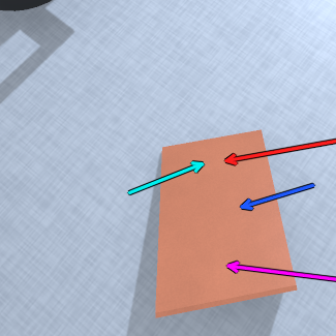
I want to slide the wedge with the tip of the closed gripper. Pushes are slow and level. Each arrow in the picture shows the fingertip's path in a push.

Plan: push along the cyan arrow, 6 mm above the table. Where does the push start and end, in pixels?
From (129, 192) to (201, 164)

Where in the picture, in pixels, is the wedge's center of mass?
(223, 231)

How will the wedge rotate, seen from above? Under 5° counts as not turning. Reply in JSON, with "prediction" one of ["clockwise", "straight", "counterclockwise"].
{"prediction": "clockwise"}
